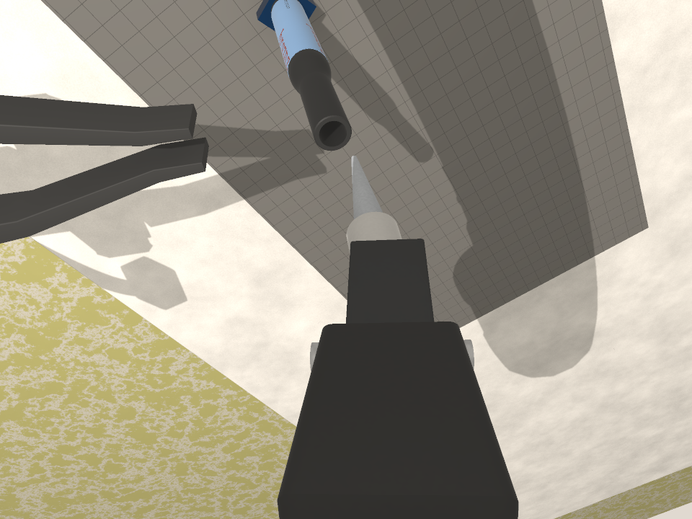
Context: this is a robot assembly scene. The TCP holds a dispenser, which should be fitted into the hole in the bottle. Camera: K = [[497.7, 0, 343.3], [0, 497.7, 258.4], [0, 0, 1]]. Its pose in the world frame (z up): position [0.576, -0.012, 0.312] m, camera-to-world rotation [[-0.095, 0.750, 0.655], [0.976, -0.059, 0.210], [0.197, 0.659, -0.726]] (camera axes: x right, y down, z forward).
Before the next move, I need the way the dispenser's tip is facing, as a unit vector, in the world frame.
[0.00, 0.09, -1.00]
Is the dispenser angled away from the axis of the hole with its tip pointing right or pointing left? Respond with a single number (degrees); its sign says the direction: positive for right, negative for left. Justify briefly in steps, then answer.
Tip at (354, 158)
30 mm back along its center line: (367, 212)
If it were straight, that would be at (376, 212)
The difference has a component of 8.5 px left
At about 3.57 px/mm, that's 8.5 / 3.57 = 2.4 mm
Its back end leans asin(2.4 / 30) = 5° that way, so its tip points right
=> 5
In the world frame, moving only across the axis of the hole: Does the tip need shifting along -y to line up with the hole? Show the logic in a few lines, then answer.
Move right ≈ -3.6 mm, along [-0.42, 0.91, 0.00]
Move farther from the camera ≈ -0.3 mm, along [0.91, 0.42, 0.00]
y: -3.6 × 0.91 + -0.3 × 0.42 = -3.4 mm
=> yes
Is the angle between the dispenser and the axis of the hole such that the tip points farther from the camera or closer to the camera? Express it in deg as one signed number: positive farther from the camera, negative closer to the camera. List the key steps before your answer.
If it were straight, the dispenser would be seen about 33° from end-on
It's seen about 31° from end-on
Its back end leans 33 - 31 = 2° closer to the camera, so its tip points farther from the camera
=> 2
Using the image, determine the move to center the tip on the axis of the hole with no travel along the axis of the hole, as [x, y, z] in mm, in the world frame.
[1.2, -3.4, 0.0]
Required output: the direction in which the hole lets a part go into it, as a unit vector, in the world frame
[0.00, 0.00, -1.00]
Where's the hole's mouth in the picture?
(333, 134)
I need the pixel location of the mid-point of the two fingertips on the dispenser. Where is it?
(388, 292)
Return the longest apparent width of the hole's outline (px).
28 px
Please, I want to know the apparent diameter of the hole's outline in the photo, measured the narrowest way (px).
25 px
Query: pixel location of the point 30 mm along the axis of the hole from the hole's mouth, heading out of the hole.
(350, 180)
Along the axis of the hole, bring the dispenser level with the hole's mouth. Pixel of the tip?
(342, 130)
